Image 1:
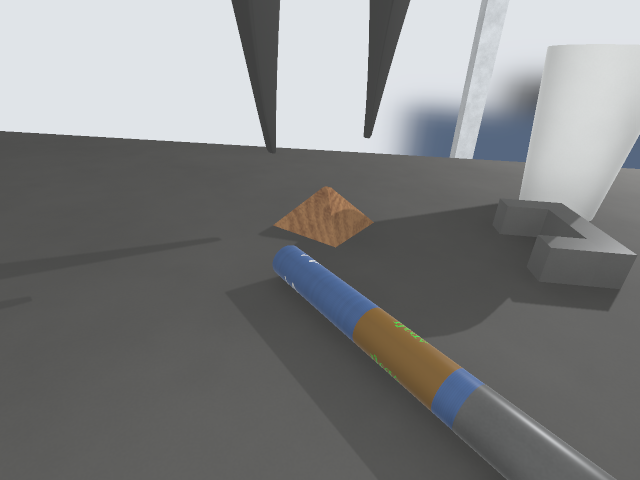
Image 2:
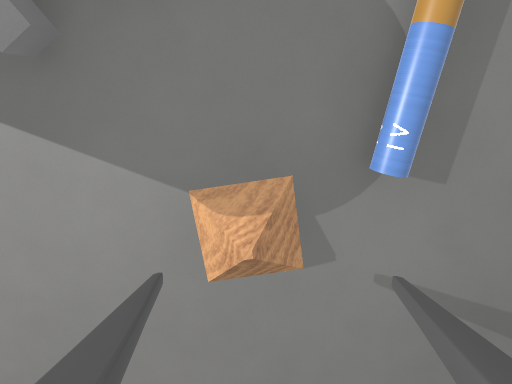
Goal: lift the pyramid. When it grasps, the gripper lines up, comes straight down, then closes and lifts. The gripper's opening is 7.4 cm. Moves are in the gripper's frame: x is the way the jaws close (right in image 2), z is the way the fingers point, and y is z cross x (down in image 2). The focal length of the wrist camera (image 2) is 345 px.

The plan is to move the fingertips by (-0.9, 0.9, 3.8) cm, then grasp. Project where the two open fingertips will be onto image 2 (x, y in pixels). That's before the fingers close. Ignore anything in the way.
(163, 251) and (334, 254)

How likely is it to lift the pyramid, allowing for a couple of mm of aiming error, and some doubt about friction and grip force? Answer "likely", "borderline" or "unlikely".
unlikely
